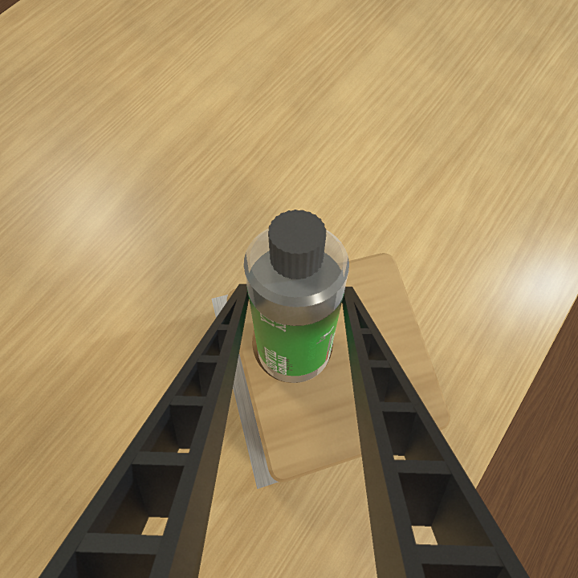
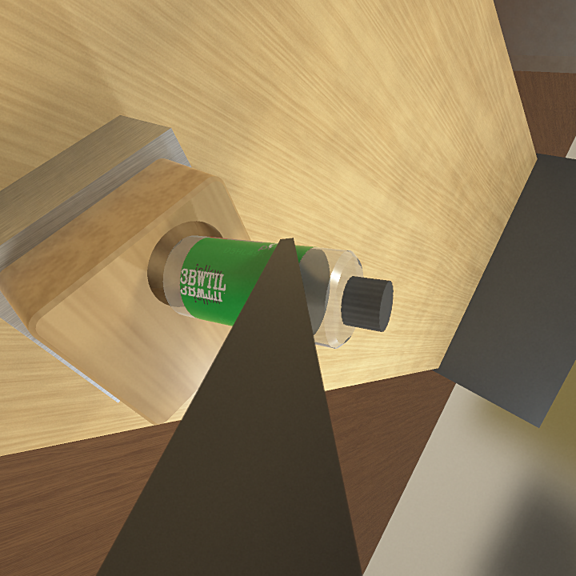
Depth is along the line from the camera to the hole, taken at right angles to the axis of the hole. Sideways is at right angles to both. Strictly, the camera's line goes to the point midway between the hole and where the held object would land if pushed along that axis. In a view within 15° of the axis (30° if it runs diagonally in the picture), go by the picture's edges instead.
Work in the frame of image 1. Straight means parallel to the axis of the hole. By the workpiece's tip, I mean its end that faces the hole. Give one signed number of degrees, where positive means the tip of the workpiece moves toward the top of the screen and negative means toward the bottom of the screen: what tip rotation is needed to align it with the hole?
18

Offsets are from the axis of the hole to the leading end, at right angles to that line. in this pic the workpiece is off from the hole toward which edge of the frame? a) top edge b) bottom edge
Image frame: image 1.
b

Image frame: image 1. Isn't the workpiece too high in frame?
No

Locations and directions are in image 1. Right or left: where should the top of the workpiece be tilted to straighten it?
right

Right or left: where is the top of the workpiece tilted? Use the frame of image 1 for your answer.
left
